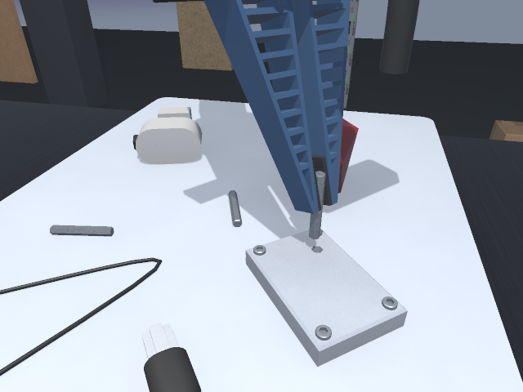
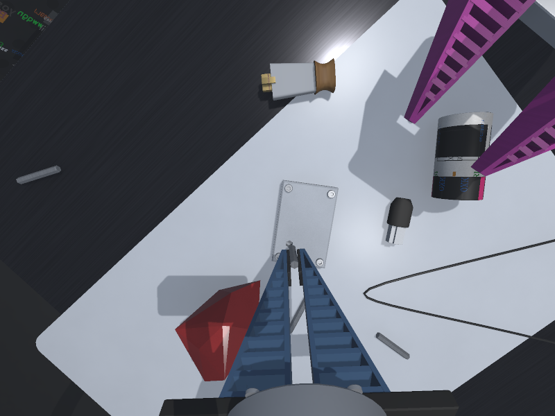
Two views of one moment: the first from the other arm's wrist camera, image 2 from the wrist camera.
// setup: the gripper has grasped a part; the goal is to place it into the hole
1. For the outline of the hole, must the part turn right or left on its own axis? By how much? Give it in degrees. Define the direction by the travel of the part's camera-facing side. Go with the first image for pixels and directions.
Can't tell exactly from this view: probably between 17 degrees left and 16 degrees right. I'd look again from closer, or from another side.
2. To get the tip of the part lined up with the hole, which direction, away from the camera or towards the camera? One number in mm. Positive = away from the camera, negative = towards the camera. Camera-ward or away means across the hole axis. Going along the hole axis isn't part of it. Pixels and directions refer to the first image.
+0.9
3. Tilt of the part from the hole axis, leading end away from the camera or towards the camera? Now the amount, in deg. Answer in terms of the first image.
0 degrees
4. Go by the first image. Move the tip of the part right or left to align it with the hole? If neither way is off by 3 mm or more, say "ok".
ok
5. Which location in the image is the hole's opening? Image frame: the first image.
(317, 249)
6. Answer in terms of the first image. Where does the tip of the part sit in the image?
(314, 236)
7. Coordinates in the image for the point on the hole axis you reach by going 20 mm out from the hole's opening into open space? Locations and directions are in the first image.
(320, 217)
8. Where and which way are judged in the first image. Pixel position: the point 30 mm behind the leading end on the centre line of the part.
(318, 185)
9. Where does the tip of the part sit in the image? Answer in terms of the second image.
(292, 248)
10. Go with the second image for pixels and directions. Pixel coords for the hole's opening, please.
(289, 244)
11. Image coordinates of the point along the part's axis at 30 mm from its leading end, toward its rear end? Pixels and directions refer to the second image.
(294, 261)
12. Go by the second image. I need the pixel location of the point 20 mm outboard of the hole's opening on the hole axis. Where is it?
(290, 251)
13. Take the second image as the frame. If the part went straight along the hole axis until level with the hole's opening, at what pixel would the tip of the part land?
(291, 244)
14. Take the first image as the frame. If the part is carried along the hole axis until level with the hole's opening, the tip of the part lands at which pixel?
(313, 249)
